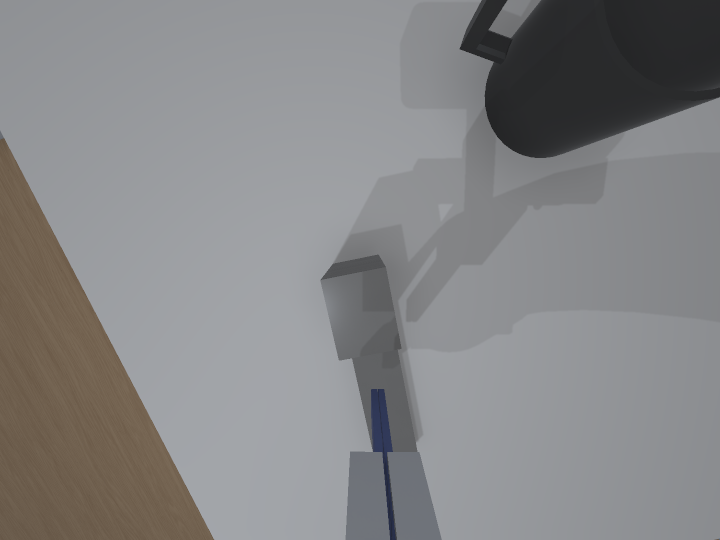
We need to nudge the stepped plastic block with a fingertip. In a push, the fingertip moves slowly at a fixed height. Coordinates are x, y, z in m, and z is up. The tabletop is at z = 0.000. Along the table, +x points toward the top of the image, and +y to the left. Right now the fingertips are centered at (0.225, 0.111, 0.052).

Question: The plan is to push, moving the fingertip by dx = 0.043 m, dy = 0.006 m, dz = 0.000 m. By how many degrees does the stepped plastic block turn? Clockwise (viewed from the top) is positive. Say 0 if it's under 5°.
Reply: 0

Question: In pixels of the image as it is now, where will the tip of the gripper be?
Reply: (369, 336)

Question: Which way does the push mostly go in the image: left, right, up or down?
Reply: up

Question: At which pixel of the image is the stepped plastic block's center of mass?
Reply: (368, 330)

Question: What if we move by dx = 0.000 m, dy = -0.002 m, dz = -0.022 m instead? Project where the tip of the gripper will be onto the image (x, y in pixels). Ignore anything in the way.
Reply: (378, 381)

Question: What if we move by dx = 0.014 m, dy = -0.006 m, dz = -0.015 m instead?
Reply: (385, 368)

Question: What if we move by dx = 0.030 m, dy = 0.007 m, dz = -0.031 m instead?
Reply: (365, 337)

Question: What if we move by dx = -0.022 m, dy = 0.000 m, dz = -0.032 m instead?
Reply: (374, 400)

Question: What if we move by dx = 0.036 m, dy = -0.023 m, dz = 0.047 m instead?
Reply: (435, 392)

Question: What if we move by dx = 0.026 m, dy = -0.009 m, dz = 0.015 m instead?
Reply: (395, 375)

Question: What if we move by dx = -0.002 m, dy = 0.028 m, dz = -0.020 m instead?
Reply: (337, 385)
